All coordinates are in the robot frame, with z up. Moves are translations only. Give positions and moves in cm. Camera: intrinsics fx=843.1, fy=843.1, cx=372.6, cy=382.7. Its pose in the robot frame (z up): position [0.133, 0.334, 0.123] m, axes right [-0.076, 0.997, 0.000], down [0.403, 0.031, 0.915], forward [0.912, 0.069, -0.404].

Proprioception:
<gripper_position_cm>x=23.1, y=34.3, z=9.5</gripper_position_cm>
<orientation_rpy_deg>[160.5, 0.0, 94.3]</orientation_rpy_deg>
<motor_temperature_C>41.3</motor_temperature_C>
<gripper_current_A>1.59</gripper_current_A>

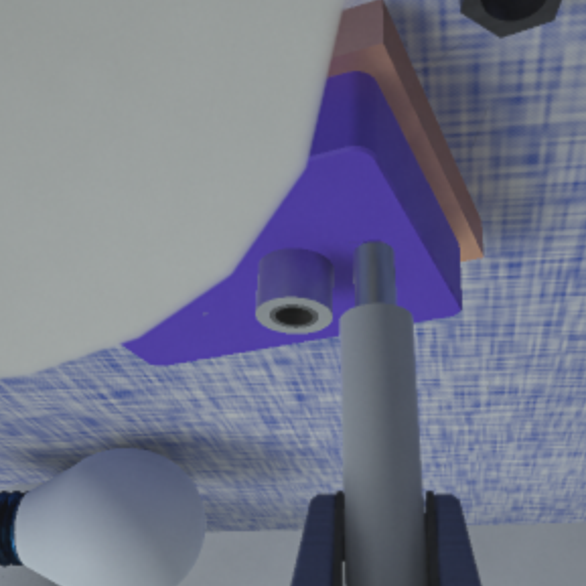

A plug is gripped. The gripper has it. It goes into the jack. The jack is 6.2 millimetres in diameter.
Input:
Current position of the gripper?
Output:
x=23.1, y=34.3, z=9.5
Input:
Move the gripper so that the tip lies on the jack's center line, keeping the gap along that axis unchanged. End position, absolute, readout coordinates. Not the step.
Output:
x=25.7, y=33.2, z=9.5
